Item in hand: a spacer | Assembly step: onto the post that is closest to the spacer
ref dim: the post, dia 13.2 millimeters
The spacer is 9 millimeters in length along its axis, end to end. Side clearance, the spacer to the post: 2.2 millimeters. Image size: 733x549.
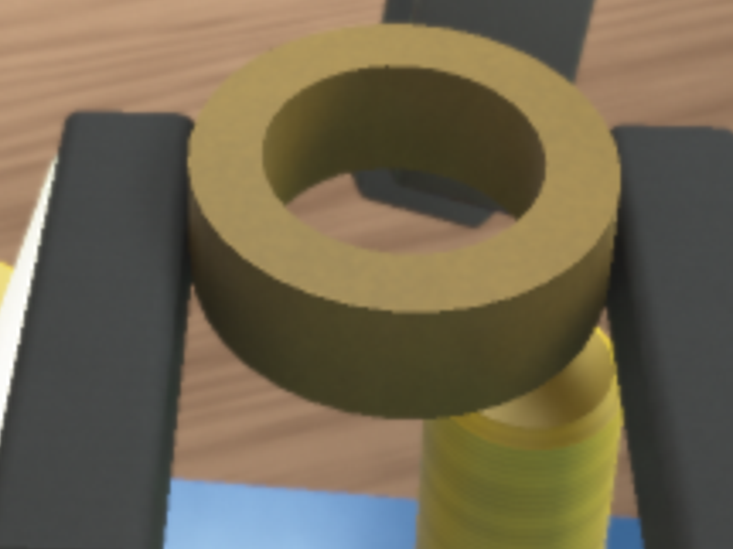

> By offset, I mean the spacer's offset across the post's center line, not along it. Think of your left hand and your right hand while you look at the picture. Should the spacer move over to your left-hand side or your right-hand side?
It should move over to the right-hand side.
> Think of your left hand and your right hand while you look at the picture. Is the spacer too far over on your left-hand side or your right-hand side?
It's too far over on the left-hand side.
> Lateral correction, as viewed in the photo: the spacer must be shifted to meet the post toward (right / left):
Right
